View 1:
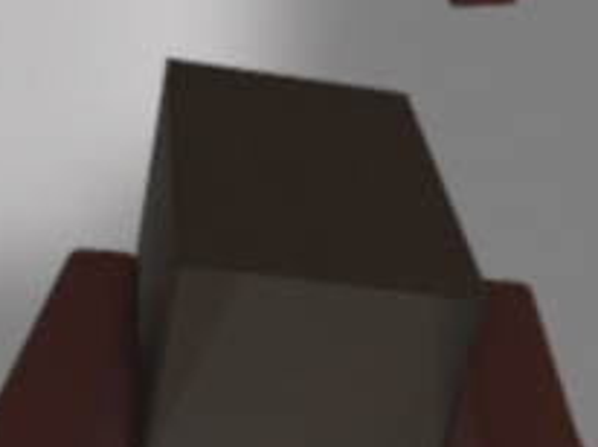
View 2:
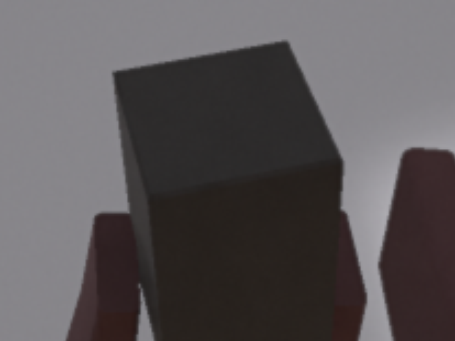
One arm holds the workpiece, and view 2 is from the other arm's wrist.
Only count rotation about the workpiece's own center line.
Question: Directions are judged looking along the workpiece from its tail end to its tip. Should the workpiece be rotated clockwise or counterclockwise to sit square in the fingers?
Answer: counterclockwise
